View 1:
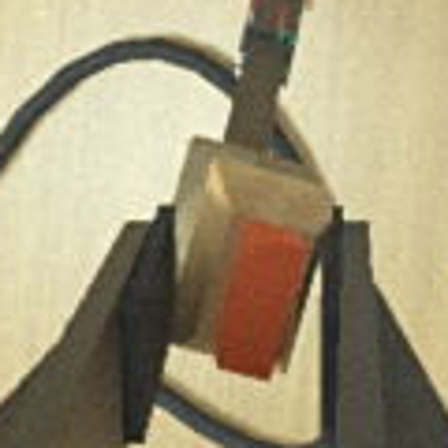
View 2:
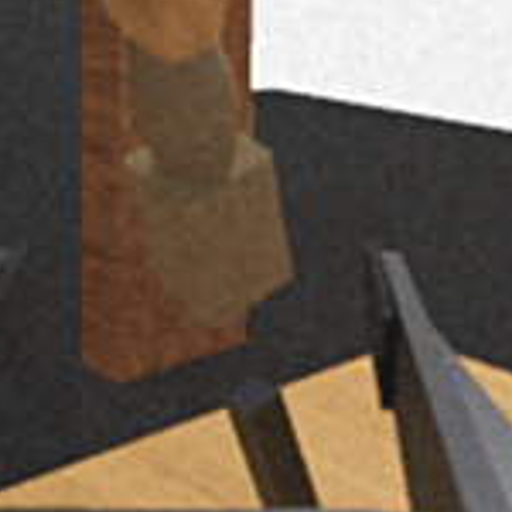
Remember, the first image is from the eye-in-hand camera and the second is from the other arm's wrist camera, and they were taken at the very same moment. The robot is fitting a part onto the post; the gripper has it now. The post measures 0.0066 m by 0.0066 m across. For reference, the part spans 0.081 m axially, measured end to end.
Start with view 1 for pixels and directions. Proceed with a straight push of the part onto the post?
No. Tilt the part's back end 3° left and 16° to the far side, pivoting on its leading end. Twist it 4° counterclockwise, as seen from its back end. Move the part 4.2 mm to the far side. Then slide it straight on.
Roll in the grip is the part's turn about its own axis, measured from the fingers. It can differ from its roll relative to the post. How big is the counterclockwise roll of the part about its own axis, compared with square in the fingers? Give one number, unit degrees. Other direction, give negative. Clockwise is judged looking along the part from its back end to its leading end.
-16
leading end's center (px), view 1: [232, 206]
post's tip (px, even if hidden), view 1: [238, 178]
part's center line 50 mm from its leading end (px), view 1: [247, 255]
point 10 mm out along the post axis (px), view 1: [233, 203]
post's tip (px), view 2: [251, 394]
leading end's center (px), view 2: [223, 277]
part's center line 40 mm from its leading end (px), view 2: [171, 42]
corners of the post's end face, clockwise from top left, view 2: [222, 399], [254, 375], [281, 389], [248, 414]
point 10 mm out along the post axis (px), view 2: [232, 341]
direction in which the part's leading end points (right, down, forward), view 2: [0.13, 0.78, 0.62]
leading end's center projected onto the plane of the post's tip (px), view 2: [268, 404]
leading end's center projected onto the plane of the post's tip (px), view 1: [245, 149]
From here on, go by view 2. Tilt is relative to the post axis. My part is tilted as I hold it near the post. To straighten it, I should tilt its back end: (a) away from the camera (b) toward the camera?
a
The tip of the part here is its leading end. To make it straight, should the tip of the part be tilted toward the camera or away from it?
The tip should be tilted 15° toward the camera.
